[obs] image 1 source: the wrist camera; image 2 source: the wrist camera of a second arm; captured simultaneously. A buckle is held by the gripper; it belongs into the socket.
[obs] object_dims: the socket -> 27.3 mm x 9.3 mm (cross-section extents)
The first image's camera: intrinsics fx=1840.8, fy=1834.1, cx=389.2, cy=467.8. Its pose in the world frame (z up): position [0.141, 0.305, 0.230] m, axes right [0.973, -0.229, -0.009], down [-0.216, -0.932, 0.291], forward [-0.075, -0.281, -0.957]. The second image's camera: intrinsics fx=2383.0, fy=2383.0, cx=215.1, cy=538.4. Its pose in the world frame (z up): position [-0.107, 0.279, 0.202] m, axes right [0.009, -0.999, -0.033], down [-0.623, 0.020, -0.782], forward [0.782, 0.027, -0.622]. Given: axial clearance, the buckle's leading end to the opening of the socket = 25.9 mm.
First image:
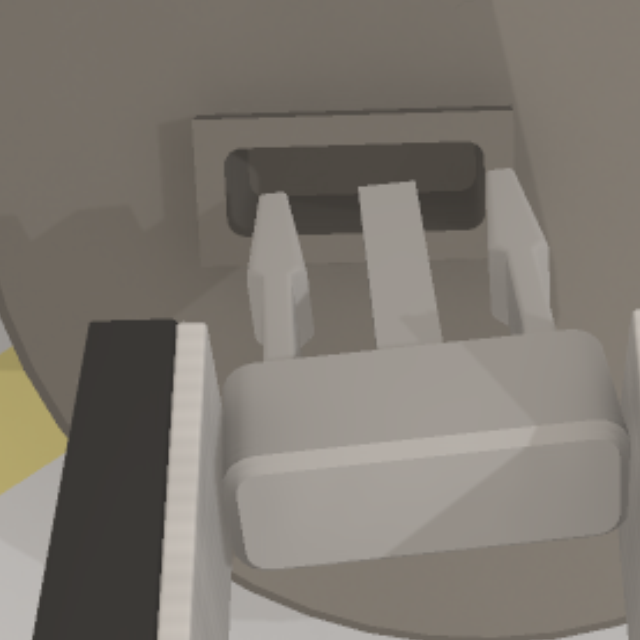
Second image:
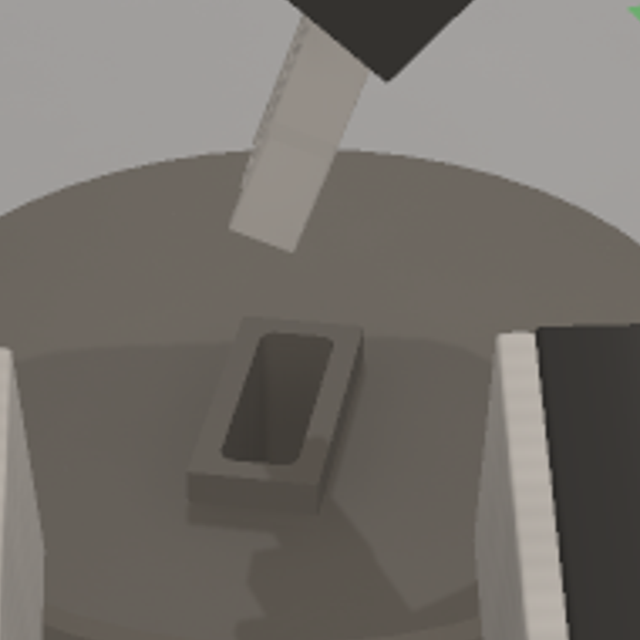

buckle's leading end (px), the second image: (273, 192)
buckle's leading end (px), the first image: (389, 219)
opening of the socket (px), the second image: (278, 396)
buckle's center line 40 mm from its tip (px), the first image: (427, 482)
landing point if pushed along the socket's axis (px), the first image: (392, 179)
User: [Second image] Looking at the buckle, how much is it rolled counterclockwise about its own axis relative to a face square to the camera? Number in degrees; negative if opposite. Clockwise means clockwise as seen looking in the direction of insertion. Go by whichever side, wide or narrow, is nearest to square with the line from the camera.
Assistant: 4
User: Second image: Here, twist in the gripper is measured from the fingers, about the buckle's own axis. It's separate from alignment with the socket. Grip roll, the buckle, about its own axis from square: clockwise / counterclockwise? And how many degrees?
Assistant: counterclockwise, 3 degrees
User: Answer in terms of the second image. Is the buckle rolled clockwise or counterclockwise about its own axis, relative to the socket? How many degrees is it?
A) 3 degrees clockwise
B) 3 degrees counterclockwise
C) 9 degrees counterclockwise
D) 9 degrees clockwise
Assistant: B
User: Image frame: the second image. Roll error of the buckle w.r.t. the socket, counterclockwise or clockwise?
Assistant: counterclockwise
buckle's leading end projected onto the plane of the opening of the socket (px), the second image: (277, 377)
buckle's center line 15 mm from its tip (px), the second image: (318, 81)
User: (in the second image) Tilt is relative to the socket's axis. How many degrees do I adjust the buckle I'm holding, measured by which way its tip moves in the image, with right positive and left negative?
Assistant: 20°
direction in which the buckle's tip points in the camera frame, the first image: [-0.07, -0.60, 0.80]
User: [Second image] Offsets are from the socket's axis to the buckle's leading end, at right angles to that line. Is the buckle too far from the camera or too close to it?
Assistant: Too far from the camera, by 4.0 mm.
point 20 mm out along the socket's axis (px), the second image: (276, 254)
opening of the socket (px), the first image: (355, 189)
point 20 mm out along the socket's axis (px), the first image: (349, 220)
